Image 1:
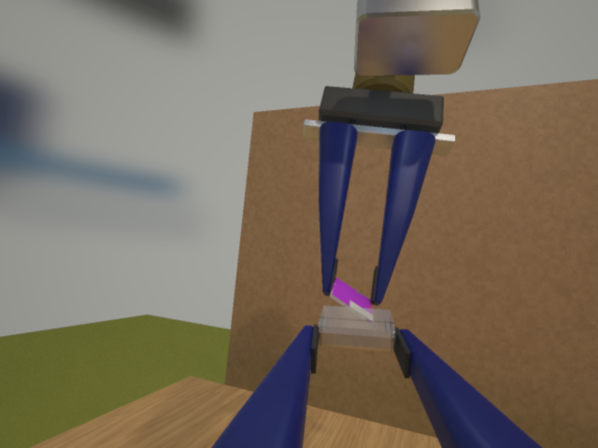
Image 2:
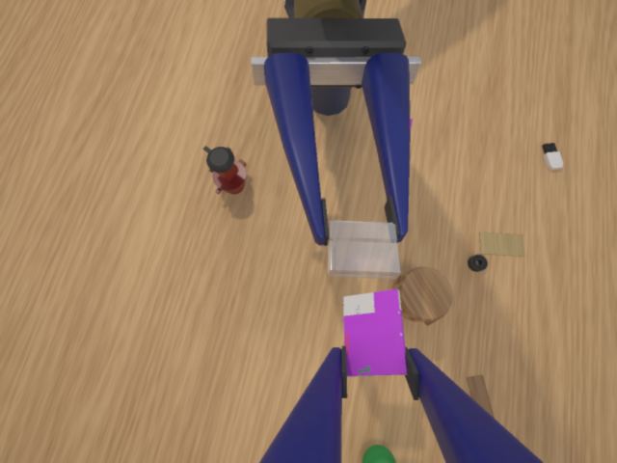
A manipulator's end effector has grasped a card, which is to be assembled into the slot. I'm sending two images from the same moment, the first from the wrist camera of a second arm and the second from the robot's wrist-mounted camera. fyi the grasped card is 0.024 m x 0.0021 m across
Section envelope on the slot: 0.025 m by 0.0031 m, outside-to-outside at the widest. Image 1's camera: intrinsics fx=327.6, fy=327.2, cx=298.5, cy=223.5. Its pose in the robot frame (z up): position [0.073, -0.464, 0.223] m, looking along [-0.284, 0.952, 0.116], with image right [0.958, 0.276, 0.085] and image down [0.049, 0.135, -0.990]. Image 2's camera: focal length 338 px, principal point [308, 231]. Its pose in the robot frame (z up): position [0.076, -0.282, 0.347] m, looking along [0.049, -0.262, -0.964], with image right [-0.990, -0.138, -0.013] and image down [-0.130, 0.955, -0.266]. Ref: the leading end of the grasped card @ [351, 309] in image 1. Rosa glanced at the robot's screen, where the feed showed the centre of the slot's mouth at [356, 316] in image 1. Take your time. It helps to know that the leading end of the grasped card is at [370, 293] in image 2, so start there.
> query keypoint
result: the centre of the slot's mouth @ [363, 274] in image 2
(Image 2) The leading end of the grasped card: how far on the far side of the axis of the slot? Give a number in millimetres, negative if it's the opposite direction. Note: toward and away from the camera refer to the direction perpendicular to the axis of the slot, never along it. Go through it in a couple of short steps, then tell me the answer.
Image 2: leading end at [370, 293], slot at [363, 274]
Image 1: leading end at [351, 309], slot at [356, 316]
Let g be the gap along the axis, d the offset away from image 2's camera, and s the offset to the right in image 2
s ≈ 2.4 mm
In image 2 it looks 7.9 mm out along the axis: 0.93 g + 0.36 d = 7.9
In image 1 it looks 3.0 mm out along the axis: 0.36 g - 0.91 d + 0.18 s = 3.0
Solving: g = 8.3 mm, d = 0.5 mm
Final answer: 0.5

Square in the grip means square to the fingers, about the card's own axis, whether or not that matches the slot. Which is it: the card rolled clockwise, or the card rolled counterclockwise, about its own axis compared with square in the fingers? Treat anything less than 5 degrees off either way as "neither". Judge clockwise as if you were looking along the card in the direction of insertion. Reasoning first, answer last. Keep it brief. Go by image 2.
Across its leading end, its midline runs from [344, 297] to [398, 289]
Square in the fingers, that would run from [341, 293] to [399, 293]
So it's rolled about 24° counterclockwise
Final answer: counterclockwise

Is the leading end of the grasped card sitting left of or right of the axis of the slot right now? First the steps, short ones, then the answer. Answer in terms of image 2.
Leading end at [370, 293], slot at [363, 274]
Gap along the axis ≈ 8.3 mm
Pushed straight in, it lands at [369, 274]
Its miss has a component of 5.6 px right
Scale that way ≈ 2.34 px/mm
Offset = 5.6 / 2.34 = 2.4 mm
Final answer: right

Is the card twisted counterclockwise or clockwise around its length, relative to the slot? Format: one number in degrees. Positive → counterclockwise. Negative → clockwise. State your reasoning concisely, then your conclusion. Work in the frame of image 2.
Across its leading end, its midline runs from [344, 297] to [398, 289]
Matched to the slot, that would run from [341, 292] to [398, 294]
So it's rolled about 32° counterclockwise
Final answer: 32
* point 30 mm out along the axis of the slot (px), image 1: [356, 295]
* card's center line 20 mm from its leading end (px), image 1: [352, 296]
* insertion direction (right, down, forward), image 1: [-0.18, 0.10, -0.98]
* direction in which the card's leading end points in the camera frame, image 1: [-0.18, 0.10, -0.98]
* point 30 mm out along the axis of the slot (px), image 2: [367, 346]
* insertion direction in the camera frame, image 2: [0.03, -0.88, 0.48]
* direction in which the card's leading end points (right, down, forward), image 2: [0.03, -0.88, 0.48]
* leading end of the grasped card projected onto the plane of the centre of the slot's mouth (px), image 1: [350, 315]

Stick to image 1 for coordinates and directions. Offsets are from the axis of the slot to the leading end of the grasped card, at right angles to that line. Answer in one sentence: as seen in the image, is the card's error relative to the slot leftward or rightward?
Its error is leftward.
